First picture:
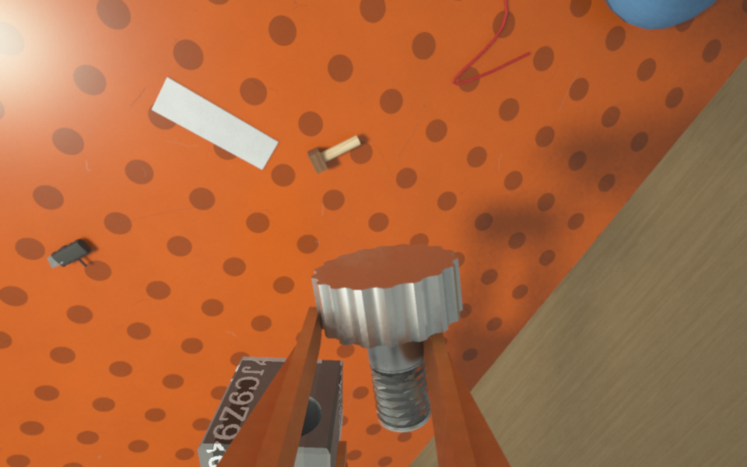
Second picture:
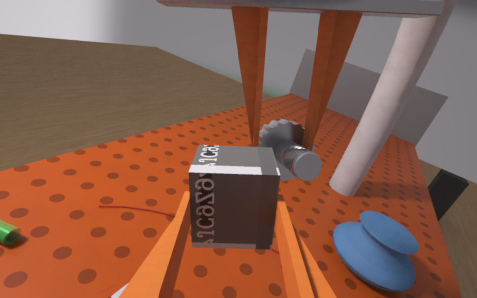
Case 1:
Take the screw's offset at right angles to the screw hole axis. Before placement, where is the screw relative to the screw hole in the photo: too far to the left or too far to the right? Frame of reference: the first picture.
It's too far to the right.
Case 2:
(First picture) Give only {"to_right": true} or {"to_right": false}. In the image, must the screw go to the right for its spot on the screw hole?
{"to_right": false}
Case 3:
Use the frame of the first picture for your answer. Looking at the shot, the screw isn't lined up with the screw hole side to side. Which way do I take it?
Left
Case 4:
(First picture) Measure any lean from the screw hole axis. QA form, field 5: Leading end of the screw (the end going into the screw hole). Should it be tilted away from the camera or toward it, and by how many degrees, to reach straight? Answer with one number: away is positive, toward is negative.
10°
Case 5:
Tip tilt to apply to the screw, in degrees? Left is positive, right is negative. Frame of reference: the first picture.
+9°
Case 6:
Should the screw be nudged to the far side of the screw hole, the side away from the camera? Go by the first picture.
Yes
